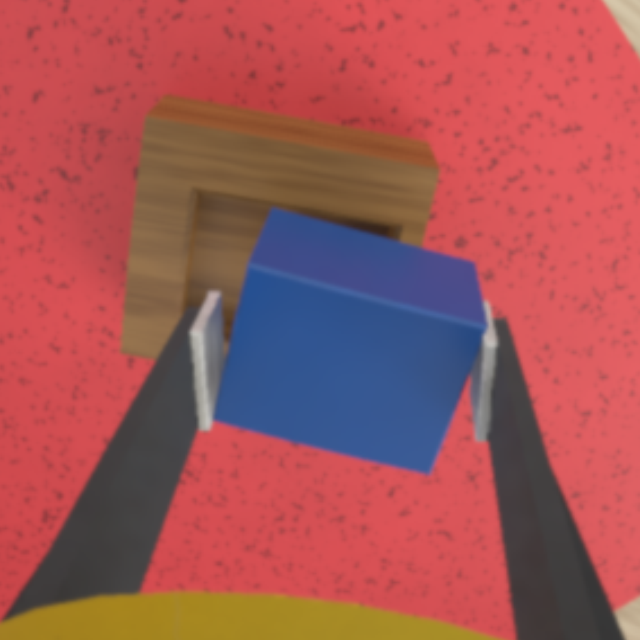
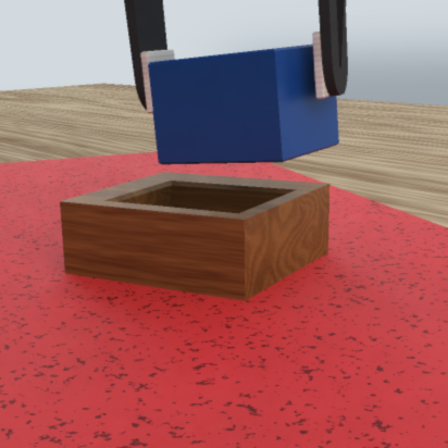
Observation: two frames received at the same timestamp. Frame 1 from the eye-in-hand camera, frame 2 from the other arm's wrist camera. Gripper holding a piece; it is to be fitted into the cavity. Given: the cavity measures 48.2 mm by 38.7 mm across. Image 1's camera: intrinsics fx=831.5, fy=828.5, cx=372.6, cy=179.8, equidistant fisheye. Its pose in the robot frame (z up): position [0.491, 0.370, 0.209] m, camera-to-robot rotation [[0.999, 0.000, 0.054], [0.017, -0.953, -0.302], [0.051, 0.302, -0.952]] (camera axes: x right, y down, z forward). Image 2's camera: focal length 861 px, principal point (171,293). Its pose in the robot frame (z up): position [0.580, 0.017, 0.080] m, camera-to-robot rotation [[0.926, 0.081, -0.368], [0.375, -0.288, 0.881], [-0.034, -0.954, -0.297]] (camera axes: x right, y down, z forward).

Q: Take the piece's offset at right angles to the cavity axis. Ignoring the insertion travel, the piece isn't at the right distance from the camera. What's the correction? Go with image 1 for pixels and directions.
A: Move it farther from the camera.
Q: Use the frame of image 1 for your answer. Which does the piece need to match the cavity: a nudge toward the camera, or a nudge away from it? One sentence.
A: It needs a nudge away from the camera.
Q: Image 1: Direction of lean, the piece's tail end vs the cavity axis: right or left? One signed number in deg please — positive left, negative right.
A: 5
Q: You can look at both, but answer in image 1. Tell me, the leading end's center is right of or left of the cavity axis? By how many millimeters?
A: 16.5 mm right
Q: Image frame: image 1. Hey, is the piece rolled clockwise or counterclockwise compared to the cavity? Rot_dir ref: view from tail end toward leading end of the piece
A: Clockwise
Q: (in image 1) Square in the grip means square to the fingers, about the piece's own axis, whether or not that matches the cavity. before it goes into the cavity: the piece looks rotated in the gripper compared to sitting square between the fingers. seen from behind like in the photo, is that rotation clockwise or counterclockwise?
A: clockwise
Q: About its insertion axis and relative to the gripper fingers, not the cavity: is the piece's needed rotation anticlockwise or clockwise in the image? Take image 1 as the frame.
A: anticlockwise
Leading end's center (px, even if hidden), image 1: (352,306)
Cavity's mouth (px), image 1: (283,284)
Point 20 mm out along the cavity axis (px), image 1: (279,322)
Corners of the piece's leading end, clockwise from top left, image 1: (275,210), (470,262), (424,392), (241,345)
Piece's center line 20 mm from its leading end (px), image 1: (347,348)
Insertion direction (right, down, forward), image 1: [-0.05, -0.30, 0.95]
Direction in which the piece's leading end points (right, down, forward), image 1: [0.03, -0.30, 0.95]
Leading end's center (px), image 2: (248,154)
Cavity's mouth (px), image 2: (201,195)
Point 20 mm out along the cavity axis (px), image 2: (199,135)
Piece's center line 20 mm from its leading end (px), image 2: (243,92)
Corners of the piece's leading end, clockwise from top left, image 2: (161,164), (221,148), (336,145), (281,162)
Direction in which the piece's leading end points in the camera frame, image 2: [0.11, 0.96, 0.26]
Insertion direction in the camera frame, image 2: [0.03, 0.95, 0.30]
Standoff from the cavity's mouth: 13.7 mm
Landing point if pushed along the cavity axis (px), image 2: (249,196)
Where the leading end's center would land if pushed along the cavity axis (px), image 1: (351,281)
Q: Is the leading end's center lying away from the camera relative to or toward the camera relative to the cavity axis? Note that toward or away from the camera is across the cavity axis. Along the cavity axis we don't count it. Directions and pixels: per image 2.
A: Toward
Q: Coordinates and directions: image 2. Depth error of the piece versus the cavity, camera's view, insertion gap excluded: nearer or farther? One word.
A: nearer
